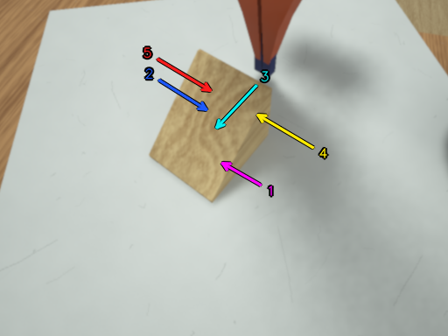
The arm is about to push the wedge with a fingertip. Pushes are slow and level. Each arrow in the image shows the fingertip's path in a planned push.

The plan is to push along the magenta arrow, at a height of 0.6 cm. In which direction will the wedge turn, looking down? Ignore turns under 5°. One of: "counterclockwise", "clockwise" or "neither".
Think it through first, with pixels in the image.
The push goes from [260, 184] to [222, 163].
In the image, it goes mostly left.
The center of mass is at [216, 122]. Projected to the push's height, it's at [217, 131].
The push's line passes below the center of mass.
Pushing left, below the center of mass, turns it clockwise.
Answer: clockwise
